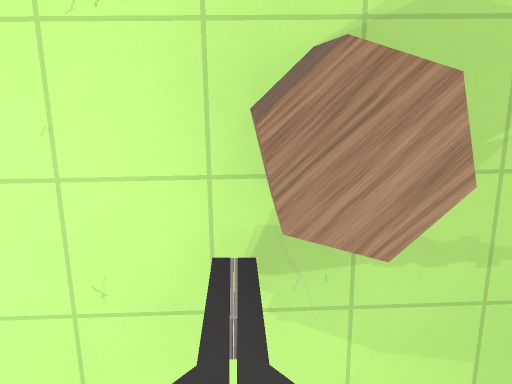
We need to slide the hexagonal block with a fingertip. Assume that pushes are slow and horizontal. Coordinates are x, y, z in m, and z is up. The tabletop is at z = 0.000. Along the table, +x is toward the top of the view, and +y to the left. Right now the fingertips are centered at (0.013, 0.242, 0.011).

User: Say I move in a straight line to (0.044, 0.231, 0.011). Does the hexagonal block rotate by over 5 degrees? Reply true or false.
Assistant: true

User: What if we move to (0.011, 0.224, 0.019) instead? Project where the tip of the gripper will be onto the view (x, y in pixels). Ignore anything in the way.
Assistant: (299, 296)
